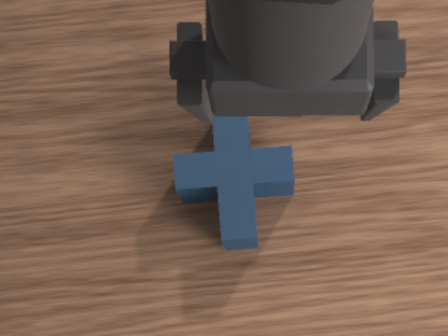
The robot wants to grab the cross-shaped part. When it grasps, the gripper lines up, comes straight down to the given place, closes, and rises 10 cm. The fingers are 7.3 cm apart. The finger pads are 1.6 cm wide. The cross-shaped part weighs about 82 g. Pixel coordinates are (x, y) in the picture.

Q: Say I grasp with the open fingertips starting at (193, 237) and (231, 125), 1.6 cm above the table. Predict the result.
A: A finger hits the cross-shaped part on the way in.
